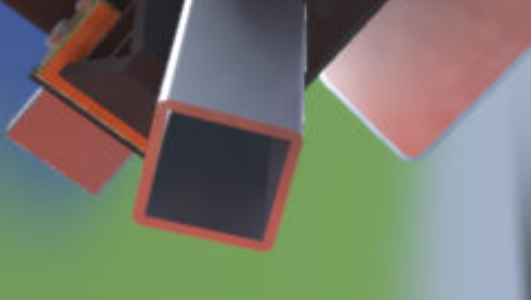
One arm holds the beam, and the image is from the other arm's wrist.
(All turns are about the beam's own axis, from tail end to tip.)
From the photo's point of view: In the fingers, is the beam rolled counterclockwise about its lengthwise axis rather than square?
yes
